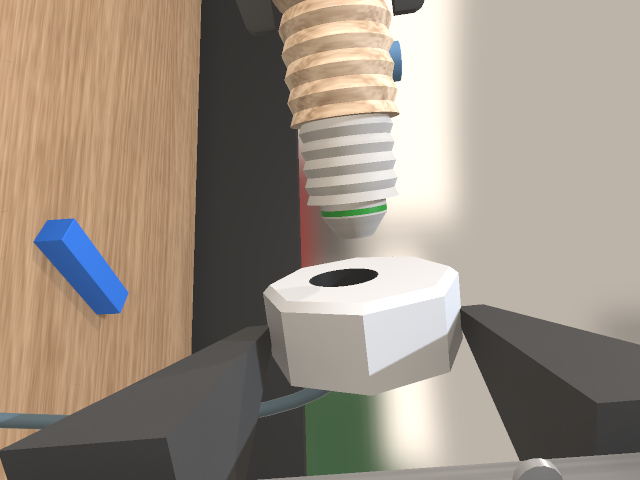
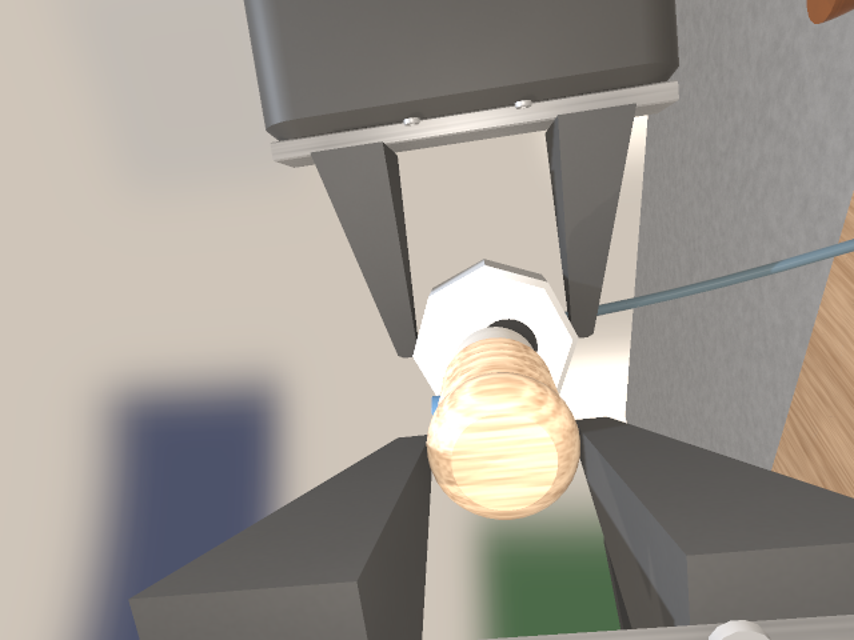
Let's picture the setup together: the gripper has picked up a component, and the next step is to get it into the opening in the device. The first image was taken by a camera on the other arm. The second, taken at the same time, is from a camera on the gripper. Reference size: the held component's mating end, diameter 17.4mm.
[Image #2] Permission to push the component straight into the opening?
Not yet. Shift the component 4.7 mm right. Then push it straight in.
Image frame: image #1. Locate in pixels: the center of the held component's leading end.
(356, 235)
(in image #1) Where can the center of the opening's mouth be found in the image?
(343, 277)
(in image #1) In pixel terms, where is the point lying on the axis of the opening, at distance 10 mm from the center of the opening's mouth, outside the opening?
(339, 241)
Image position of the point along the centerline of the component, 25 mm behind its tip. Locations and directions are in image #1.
(346, 140)
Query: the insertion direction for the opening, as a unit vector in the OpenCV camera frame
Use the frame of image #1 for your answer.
[0.12, 0.98, 0.17]
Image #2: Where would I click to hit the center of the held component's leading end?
(493, 359)
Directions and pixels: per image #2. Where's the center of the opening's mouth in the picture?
(507, 348)
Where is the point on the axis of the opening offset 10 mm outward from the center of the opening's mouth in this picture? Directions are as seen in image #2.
(509, 356)
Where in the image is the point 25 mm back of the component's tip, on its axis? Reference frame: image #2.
(496, 385)
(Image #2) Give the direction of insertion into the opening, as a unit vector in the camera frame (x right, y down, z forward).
[0.07, -0.22, 0.97]
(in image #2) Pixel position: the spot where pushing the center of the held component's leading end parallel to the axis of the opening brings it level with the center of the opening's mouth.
(492, 349)
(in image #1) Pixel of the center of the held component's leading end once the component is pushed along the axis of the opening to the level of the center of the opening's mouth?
(360, 275)
